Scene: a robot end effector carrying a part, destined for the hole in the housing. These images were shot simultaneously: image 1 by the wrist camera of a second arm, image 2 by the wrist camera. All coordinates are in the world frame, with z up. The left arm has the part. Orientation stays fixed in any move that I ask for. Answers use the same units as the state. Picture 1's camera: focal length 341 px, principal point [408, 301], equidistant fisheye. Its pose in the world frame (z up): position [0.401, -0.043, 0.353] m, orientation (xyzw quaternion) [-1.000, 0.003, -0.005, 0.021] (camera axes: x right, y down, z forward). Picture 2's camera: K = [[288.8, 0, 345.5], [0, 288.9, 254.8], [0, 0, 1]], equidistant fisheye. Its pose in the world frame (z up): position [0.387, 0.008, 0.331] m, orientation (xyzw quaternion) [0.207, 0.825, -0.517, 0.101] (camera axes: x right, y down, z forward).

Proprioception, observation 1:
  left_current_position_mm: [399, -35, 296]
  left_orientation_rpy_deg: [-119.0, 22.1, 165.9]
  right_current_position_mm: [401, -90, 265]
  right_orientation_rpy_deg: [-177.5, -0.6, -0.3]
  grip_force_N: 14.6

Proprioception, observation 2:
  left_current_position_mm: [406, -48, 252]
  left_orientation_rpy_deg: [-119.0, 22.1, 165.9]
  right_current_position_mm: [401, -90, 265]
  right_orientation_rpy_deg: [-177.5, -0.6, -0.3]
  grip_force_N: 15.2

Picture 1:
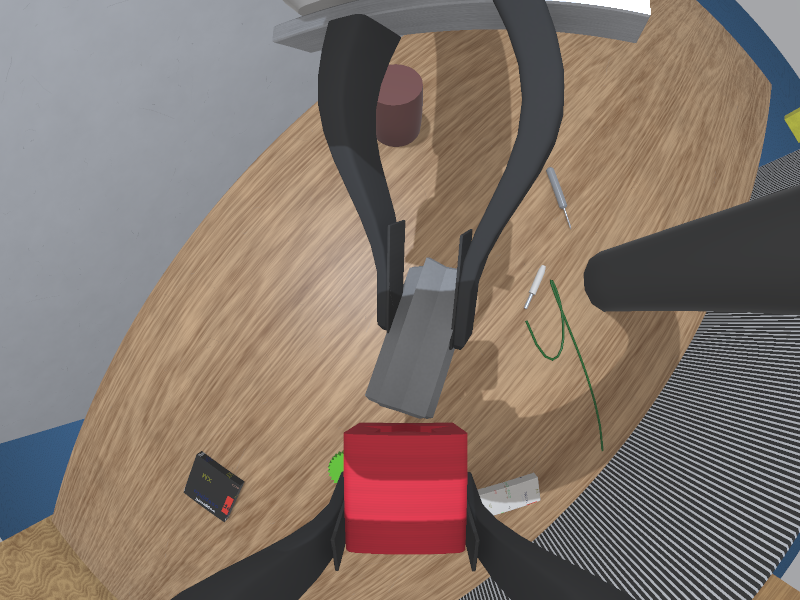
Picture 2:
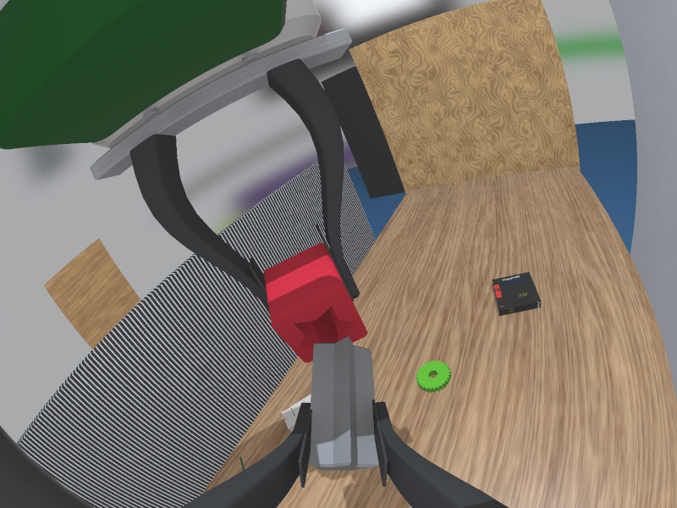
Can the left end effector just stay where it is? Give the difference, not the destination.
[0, 0, 0]
